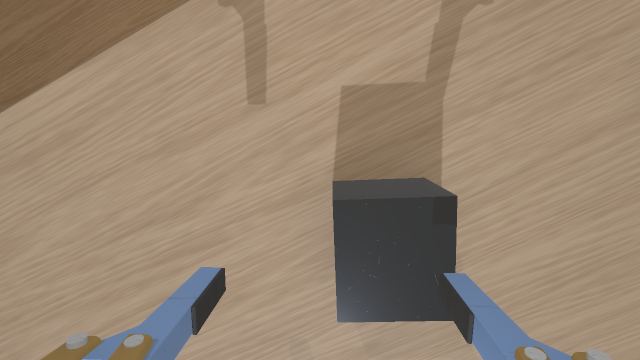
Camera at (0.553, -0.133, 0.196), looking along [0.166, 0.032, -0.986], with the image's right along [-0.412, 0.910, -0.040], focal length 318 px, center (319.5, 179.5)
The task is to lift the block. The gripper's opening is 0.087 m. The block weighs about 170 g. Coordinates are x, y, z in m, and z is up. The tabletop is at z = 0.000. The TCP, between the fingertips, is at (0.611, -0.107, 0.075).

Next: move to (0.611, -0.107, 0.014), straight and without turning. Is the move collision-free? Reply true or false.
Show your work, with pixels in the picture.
Path of the gripper's tip: (330, 281) to (331, 233)
Height above the table: 0.075 m to 0.014 m
After 0.022 m, a finger hits the block at (426, 252).
Answer: false

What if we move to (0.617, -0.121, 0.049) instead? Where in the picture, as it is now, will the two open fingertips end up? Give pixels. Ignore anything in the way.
(212, 254) and (389, 258)

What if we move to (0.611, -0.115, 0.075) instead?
(209, 271) and (421, 277)

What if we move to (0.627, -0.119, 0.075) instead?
(185, 299) and (393, 305)

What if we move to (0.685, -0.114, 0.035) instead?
(190, 350) and (342, 356)
